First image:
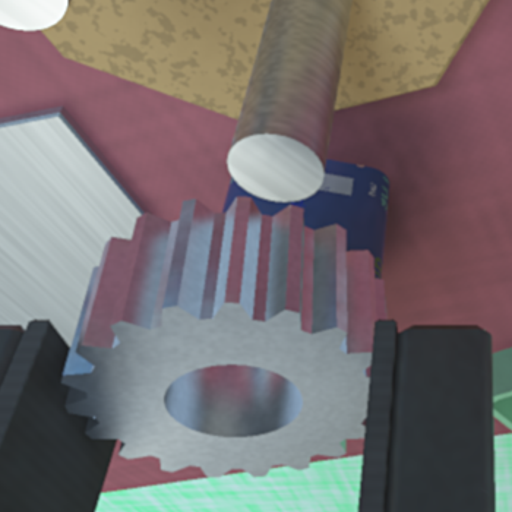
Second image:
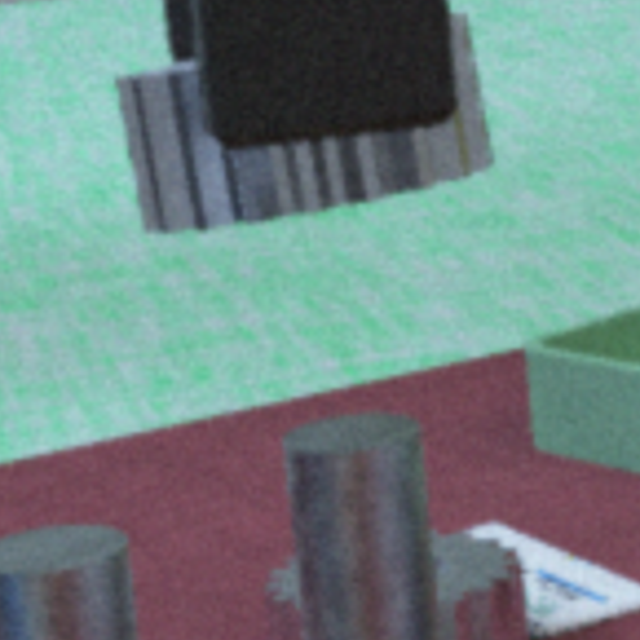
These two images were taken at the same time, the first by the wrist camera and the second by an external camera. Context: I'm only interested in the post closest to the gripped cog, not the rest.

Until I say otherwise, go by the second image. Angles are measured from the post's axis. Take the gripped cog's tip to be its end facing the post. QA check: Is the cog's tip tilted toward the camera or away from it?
The tip is tilted 6° toward the camera.

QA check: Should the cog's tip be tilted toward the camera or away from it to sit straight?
The tip should be tilted 6° away from the camera.

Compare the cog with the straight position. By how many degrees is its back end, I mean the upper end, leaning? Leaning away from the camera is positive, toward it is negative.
+6°

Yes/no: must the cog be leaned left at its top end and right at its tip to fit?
no

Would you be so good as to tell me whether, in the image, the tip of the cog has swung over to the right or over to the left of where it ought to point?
It has swung 5° over to the right.

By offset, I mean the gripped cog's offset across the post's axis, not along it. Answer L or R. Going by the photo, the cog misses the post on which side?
L

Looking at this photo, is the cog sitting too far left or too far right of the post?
It's sitting too far left.

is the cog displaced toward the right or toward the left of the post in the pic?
toward the left
